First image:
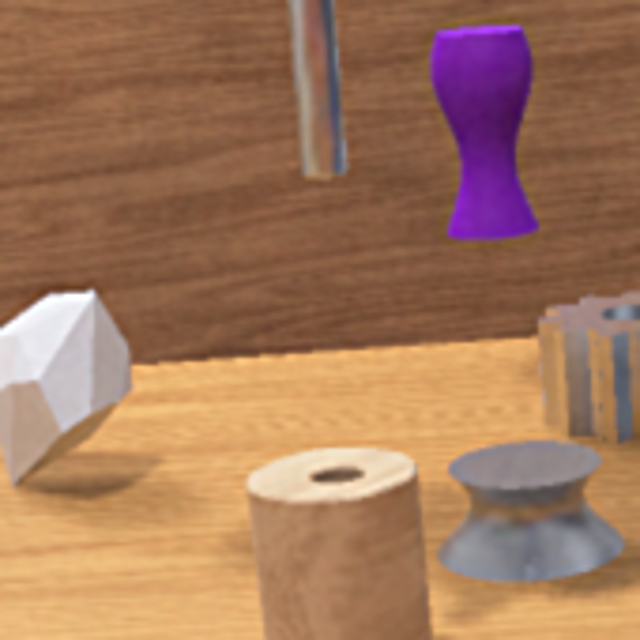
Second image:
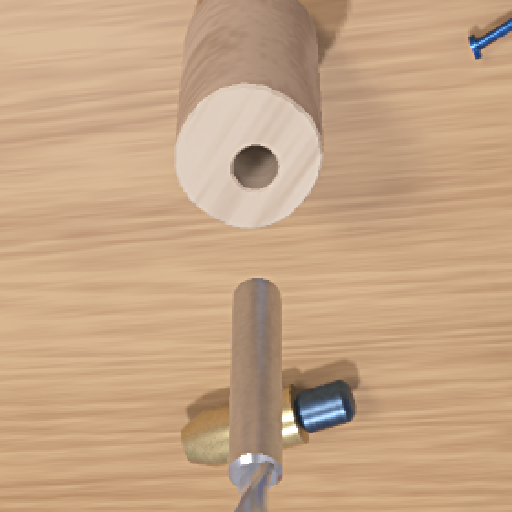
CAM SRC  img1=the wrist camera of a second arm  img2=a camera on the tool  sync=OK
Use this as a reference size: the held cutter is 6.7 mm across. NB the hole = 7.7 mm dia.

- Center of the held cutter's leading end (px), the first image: (325, 175)
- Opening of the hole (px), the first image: (338, 474)
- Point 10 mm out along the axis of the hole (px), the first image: (331, 407)
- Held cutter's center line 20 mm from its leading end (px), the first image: (313, 36)
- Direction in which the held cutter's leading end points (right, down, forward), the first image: [0.06, 0.96, 0.28]
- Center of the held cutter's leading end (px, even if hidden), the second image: (257, 295)
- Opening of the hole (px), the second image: (255, 169)
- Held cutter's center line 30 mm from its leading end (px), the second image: (255, 457)
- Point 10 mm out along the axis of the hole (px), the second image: (255, 205)
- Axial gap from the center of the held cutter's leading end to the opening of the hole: 42 mm
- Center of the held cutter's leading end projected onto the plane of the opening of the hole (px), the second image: (258, 121)
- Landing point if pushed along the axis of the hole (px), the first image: (351, 457)
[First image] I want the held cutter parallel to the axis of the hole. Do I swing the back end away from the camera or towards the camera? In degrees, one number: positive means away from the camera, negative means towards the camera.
0
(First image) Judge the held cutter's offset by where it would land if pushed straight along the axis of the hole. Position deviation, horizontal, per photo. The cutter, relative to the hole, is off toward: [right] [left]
Right
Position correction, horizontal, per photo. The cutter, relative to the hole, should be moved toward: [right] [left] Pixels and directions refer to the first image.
Left
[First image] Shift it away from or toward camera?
Toward
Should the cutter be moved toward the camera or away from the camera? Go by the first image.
toward the camera
